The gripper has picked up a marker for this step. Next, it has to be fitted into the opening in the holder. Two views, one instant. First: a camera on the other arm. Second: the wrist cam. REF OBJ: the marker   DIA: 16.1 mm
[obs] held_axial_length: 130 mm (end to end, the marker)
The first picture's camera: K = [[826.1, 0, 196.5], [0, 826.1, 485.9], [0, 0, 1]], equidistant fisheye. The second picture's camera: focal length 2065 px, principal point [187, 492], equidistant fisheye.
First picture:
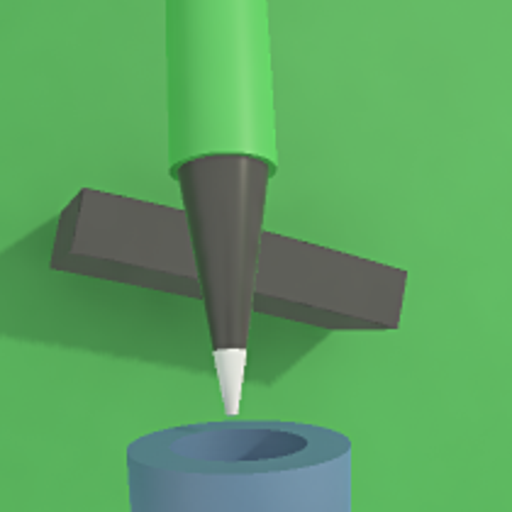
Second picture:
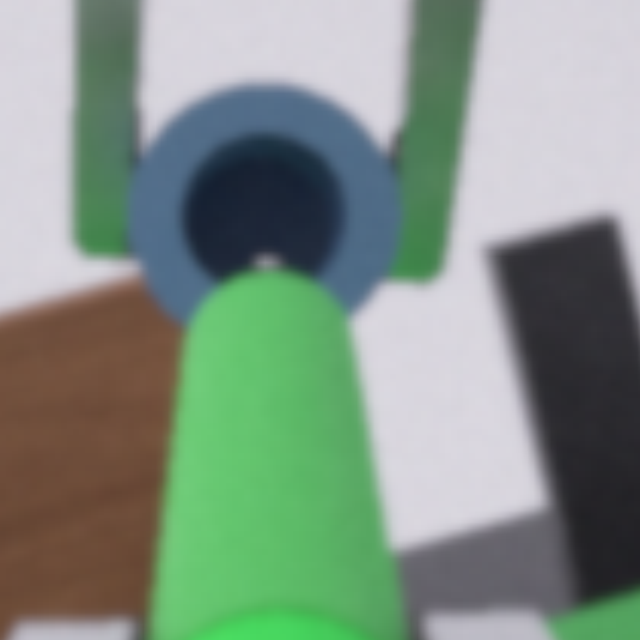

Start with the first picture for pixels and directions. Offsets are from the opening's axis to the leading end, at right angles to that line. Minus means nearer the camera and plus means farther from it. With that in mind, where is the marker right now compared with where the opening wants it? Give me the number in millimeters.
+5.7 mm

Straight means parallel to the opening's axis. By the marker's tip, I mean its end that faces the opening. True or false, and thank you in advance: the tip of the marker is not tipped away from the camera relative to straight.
True

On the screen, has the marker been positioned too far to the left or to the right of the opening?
It has been positioned too far to the left.
